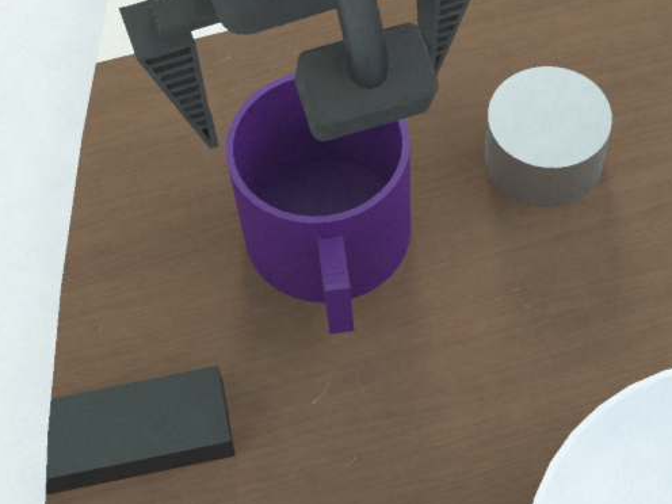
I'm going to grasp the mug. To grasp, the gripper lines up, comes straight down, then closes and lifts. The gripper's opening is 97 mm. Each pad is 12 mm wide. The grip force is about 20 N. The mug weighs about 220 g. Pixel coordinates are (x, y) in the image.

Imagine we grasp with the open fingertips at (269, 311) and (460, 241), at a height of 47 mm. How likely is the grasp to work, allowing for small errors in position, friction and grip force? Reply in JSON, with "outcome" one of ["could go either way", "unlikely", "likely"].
{"outcome": "likely"}
